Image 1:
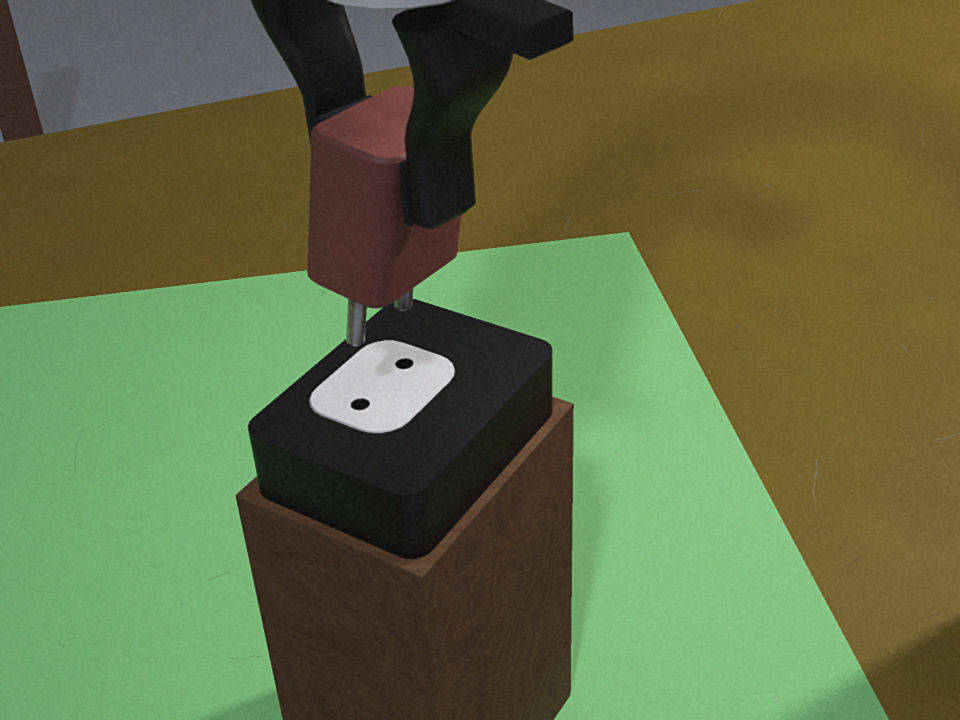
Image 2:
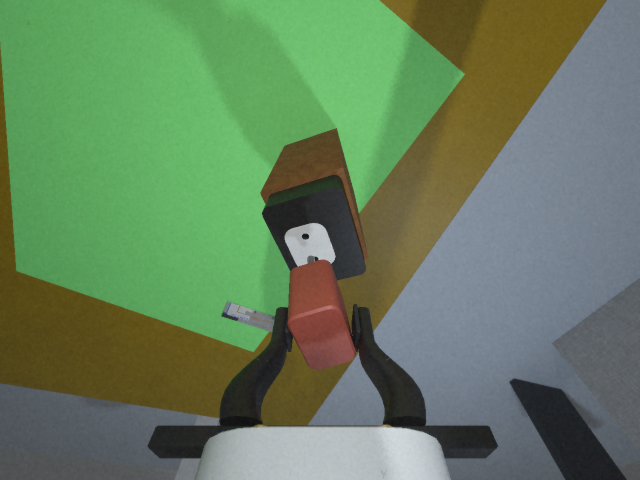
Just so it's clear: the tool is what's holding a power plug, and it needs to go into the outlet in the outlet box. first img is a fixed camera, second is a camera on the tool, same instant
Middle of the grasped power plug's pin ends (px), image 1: [379, 323]
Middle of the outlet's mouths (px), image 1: [382, 383]
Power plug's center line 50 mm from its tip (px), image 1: [393, 131]
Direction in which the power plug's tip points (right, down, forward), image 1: [-0.11, 0.80, 0.59]
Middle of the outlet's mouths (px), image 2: [310, 248]
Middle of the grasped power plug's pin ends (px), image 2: [315, 271]
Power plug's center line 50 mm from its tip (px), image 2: [323, 336]
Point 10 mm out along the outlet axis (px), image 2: [309, 257]
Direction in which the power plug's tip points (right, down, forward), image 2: [-0.08, -0.47, 0.88]
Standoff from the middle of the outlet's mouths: 21.0 mm
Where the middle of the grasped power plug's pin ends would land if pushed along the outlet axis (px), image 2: [316, 250]
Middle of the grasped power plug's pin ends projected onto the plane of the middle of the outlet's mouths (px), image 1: [387, 394]
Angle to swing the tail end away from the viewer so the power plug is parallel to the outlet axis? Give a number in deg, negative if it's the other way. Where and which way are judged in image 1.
1
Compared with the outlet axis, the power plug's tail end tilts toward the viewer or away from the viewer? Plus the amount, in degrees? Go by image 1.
Toward, 1°
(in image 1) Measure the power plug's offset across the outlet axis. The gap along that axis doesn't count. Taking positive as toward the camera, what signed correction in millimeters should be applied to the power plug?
-4.5 mm
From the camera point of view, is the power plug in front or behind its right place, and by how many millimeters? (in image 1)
In front, 4.5 mm
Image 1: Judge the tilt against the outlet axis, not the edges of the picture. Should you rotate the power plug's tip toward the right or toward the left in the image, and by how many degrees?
Toward the right, 8°
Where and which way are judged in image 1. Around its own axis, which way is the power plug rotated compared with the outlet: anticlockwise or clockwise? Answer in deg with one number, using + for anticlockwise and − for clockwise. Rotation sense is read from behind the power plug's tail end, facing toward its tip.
-1
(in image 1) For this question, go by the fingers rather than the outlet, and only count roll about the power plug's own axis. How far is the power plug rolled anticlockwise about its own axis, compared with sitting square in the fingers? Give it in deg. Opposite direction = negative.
17
